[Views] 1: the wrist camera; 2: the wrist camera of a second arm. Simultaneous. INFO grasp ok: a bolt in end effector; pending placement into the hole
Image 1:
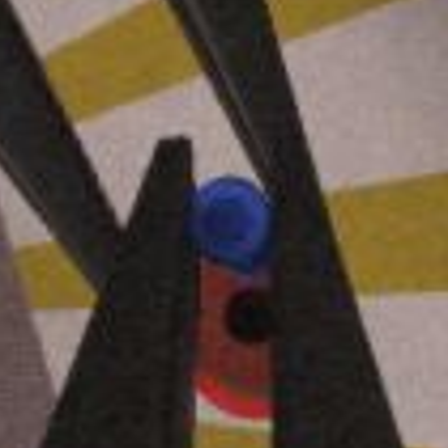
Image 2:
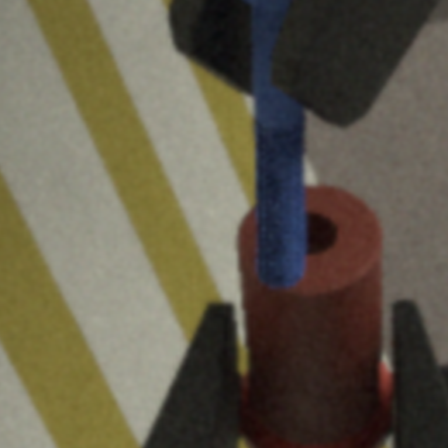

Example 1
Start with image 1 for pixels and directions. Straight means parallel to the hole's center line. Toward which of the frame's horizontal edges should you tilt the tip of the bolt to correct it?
Toward the bottom edge
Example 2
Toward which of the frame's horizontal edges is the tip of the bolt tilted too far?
Toward the top edge
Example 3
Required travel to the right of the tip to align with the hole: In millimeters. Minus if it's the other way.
0.1
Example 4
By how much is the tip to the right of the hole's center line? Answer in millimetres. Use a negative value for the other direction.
-0.1
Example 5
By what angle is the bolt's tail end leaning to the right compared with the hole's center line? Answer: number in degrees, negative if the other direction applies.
-1
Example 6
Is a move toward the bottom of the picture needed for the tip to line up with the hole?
yes
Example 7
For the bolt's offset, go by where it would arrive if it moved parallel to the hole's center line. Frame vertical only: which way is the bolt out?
Toward the top
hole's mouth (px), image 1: (251, 315)
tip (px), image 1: (251, 257)
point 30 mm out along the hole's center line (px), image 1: (239, 278)
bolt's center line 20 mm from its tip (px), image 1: (238, 237)
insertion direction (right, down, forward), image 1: [-0.02, 0.37, 0.93]
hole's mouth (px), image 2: (309, 233)
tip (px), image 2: (280, 271)
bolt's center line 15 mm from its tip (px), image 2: (279, 138)
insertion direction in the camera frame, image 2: [0.00, 0.77, 0.64]
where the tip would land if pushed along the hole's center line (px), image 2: (281, 273)
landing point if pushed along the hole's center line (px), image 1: (251, 258)
